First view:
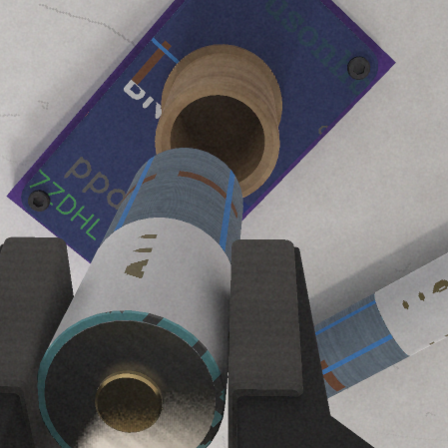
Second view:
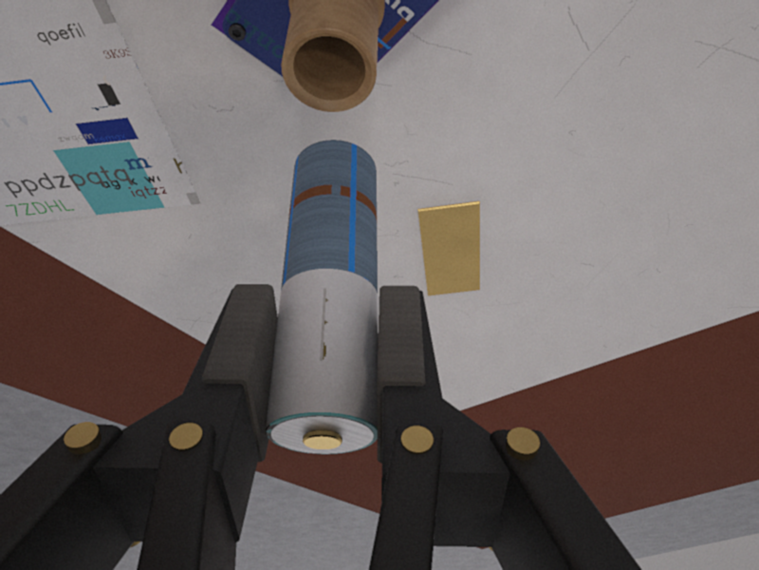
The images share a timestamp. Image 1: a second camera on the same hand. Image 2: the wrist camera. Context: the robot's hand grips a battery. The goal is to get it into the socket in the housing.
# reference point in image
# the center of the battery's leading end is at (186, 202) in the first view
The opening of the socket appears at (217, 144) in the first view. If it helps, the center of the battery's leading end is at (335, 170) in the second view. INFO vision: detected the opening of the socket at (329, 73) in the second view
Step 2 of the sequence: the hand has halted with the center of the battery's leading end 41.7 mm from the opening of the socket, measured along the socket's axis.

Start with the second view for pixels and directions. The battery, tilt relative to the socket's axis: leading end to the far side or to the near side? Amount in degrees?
1° to the near side
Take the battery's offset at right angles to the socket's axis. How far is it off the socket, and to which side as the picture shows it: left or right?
4 mm to the right
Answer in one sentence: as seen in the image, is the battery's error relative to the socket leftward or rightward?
Its error is rightward.
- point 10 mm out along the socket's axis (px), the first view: (215, 156)
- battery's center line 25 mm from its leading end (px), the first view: (172, 251)
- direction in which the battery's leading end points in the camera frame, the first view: [0.04, -0.34, 0.94]
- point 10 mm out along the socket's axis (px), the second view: (326, 94)
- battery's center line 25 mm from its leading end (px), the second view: (331, 247)
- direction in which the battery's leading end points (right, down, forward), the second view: [-0.01, -0.82, 0.58]
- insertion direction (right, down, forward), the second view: [0.02, -0.81, 0.59]
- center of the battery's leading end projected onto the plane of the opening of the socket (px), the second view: (344, 73)
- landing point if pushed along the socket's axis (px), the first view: (197, 143)
